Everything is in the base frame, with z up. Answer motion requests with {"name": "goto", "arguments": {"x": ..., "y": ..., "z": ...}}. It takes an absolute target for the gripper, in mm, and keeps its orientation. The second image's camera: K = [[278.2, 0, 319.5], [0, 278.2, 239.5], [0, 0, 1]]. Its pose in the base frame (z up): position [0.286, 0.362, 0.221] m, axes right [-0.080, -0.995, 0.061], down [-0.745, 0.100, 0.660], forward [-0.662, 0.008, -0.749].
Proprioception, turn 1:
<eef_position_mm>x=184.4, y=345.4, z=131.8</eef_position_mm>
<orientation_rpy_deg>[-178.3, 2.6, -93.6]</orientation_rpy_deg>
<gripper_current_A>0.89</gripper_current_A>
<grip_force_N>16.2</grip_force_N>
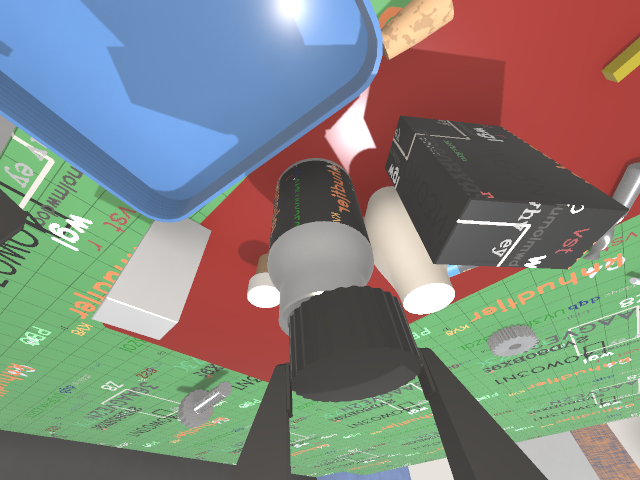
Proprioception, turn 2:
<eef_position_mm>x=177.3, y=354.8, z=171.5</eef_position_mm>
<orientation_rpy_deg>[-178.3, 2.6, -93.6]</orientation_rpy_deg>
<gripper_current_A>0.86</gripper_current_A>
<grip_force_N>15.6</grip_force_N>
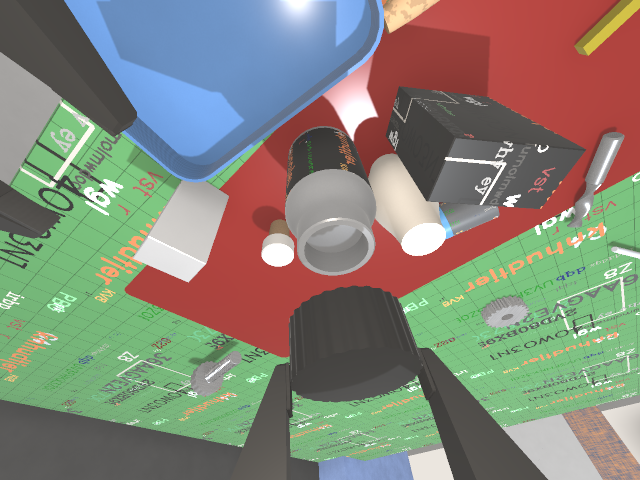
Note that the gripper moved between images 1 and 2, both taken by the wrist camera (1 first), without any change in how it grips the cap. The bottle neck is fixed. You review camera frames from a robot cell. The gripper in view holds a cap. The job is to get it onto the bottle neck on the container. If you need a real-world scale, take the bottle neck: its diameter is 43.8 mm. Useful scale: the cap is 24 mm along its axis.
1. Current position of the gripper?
x=177.3, y=354.8, z=171.5
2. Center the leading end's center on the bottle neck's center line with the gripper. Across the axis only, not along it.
{"name": "goto", "arguments": {"x": 177.3, "y": 354.1, "z": 171.5}}
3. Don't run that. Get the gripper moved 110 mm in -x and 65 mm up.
{"name": "goto", "arguments": {"x": 67.3, "y": 354.8, "z": 236.5}}
